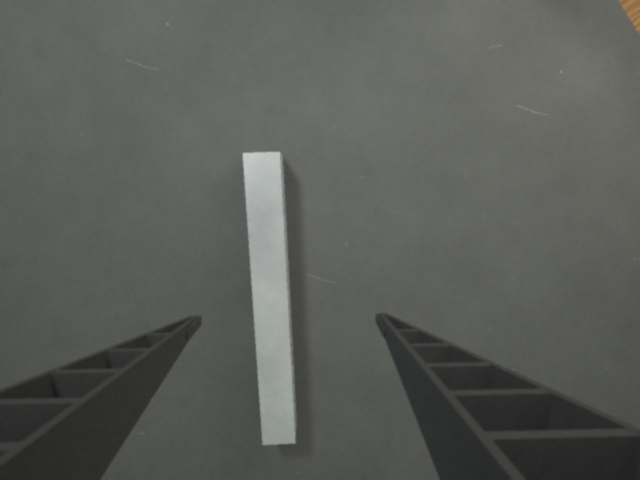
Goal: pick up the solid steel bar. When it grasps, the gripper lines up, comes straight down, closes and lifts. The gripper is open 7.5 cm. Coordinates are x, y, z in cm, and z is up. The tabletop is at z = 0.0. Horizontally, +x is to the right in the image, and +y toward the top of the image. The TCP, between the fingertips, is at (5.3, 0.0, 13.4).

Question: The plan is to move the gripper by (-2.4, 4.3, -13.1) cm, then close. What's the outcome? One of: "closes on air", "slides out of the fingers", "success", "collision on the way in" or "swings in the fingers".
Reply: swings in the fingers

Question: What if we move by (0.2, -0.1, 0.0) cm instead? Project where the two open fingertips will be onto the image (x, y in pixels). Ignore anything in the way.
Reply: (206, 322) and (380, 319)

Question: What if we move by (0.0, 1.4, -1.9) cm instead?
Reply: (212, 277) and (368, 275)

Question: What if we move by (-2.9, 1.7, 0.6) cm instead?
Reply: (122, 285) and (309, 282)

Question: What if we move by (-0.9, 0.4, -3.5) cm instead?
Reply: (203, 288) and (346, 286)

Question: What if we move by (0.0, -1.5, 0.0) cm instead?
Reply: (203, 353) and (374, 351)

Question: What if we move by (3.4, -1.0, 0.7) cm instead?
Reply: (280, 348) and (458, 345)

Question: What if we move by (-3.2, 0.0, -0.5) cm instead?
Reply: (132, 316) and (302, 314)

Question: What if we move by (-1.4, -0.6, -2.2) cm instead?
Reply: (186, 315) and (338, 313)
